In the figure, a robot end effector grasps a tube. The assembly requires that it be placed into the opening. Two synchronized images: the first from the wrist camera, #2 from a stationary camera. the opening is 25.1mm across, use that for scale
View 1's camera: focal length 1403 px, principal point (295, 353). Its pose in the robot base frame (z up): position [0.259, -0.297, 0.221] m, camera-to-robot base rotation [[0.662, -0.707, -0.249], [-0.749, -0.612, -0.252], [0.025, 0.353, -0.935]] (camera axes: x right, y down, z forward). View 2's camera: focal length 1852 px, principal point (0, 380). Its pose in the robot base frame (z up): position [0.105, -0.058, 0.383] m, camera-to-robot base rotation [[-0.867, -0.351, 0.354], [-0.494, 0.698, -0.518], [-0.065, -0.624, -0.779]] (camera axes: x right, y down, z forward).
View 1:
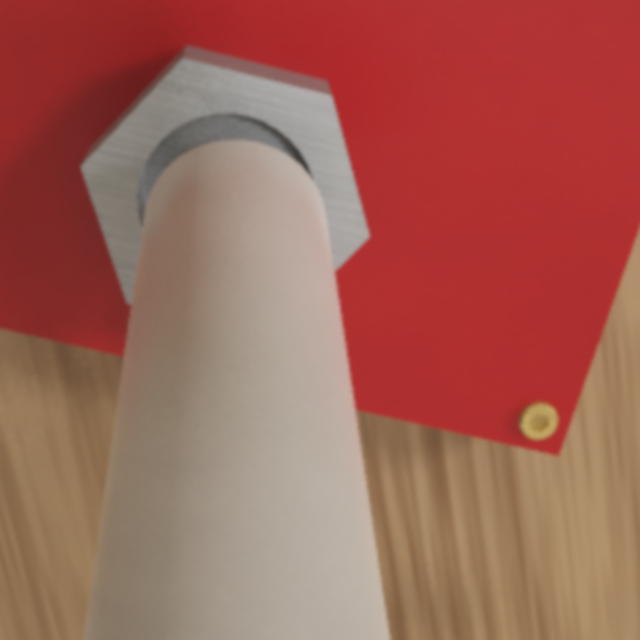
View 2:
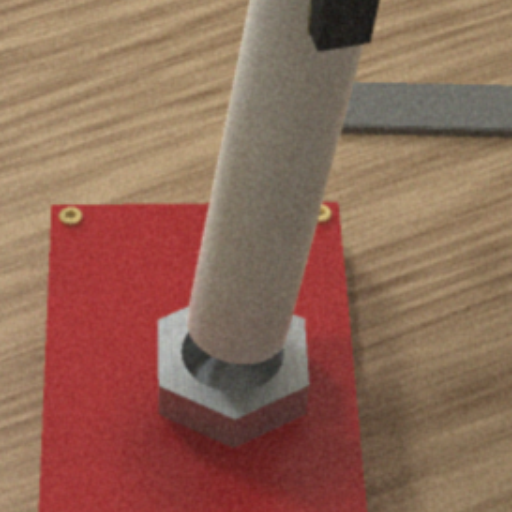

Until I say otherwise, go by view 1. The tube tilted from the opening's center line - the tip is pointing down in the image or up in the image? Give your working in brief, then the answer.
Tip at (235, 226)
50 mm back along its center line: (235, 414)
If it were straight, that would be at (228, 358)
The difference has a component of 58.1 px down in the image
At about 9.0 px/mm, that's 58.1 / 9.0 = 6.5 mm
Its back end leans asin(6.5 / 50) = 7° that way, so its tip points up in the image
Answer: Up

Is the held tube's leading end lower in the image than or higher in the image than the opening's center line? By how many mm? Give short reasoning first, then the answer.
Tip at (235, 226), opening at (226, 202)
Gap along the axis ≈ 8.0 mm
Pushed straight in, it lands at (236, 211)
Its miss has a component of 8.9 px down in the image
Scale that way ≈ 6.92 px/mm
Offset = 8.9 / 6.92 = 1.3 mm
Answer: Lower, 1.3 mm

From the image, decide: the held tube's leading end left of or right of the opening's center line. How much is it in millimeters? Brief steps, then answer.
Tip at (235, 226), opening at (226, 202)
Gap along the axis ≈ 8.0 mm
Pushed straight in, it lands at (236, 211)
Its miss has a component of 9.1 px right
Scale that way ≈ 7.12 px/mm
Offset = 9.1 / 7.12 = 1.3 mm
Answer: Right, 1.3 mm

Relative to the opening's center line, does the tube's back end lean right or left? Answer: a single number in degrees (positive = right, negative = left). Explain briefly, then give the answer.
Tip at (235, 226)
50 mm back along its center line: (235, 414)
If it were straight, that would be at (228, 358)
The difference has a component of 6.9 px right
At about 9.71 px/mm, that's 6.9 / 9.71 = 0.7 mm
Its back end leans asin(0.7 / 50) = 1° that way, so its tip points left
Answer: 1
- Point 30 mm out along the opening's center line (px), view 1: (221, 265)
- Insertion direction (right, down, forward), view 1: [-0.03, -0.35, 0.94]
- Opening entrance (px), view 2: (232, 351)
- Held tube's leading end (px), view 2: (237, 326)
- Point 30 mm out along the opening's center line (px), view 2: (236, 269)
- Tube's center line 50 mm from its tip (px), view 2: (272, 173)
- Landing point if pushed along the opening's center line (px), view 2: (236, 346)
